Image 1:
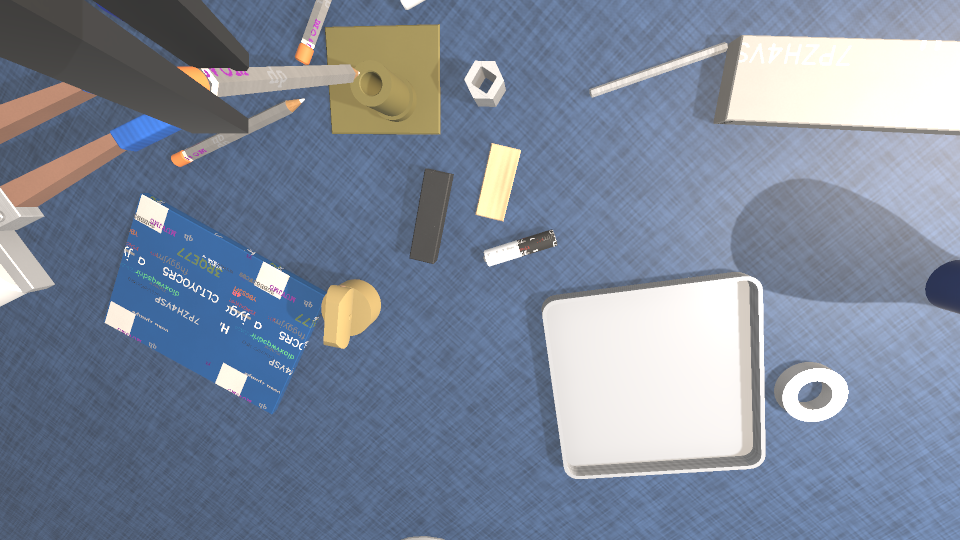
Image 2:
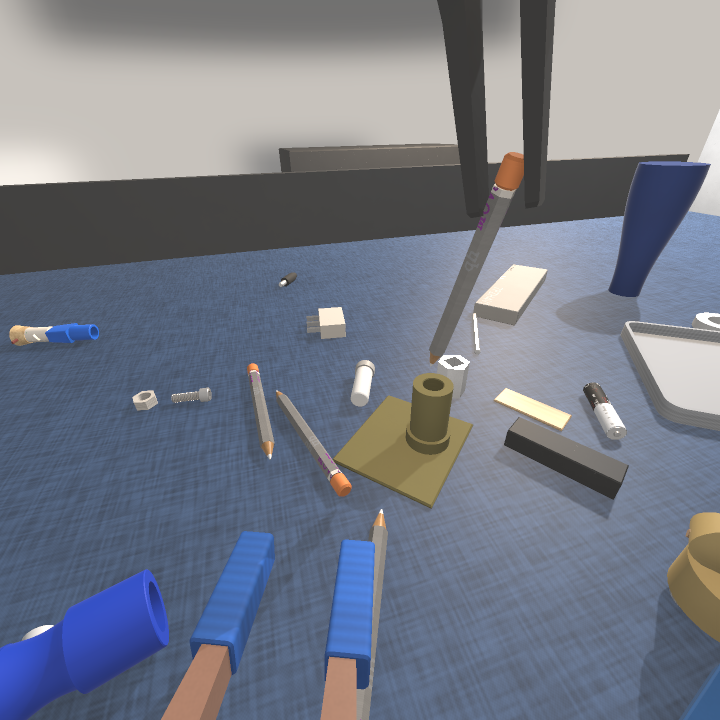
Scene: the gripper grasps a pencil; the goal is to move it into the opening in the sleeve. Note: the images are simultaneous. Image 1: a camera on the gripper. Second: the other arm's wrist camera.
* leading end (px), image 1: [359, 72]
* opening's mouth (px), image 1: [370, 83]
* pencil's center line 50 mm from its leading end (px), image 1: [290, 77]
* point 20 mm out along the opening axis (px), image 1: [353, 72]
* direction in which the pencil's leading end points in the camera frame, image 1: [0.22, -0.47, 0.86]
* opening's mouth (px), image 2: [433, 384]
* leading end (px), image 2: [430, 365]
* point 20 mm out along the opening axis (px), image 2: [436, 351]
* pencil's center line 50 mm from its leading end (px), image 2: [465, 283]
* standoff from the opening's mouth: 1.14 cm
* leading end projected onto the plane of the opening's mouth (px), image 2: [428, 384]
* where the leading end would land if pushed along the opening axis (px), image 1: [368, 79]

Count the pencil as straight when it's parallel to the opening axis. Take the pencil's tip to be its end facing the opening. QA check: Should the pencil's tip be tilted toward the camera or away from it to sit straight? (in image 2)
The tip should be tilted 11° toward the camera.

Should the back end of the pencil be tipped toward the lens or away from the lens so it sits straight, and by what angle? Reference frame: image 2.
Away from the lens, 11°

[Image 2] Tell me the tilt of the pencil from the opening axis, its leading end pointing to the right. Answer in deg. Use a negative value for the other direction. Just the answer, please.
-12

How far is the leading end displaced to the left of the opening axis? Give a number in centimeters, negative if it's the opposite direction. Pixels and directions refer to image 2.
+0.23

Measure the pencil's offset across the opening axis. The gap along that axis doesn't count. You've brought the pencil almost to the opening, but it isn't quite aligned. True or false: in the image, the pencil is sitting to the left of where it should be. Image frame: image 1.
True

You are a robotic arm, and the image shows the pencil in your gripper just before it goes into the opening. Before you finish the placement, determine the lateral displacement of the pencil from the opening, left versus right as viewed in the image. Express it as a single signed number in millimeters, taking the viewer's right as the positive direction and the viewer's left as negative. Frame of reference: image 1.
-1.0 mm

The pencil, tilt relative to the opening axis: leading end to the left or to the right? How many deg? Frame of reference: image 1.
right, 6°

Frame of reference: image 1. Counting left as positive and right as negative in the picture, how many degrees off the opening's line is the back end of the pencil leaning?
6°
